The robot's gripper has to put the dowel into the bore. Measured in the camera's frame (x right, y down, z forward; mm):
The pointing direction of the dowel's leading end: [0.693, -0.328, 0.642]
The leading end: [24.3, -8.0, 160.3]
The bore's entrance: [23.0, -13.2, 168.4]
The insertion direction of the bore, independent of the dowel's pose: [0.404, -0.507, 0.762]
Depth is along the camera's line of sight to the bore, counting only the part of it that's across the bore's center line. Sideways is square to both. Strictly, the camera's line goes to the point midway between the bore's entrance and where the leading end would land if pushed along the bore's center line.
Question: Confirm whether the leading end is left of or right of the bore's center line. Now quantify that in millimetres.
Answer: 4.6 mm right

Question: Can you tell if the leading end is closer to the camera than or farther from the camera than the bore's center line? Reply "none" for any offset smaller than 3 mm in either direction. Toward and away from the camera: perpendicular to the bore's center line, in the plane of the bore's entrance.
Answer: none

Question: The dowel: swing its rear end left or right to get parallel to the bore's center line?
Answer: right
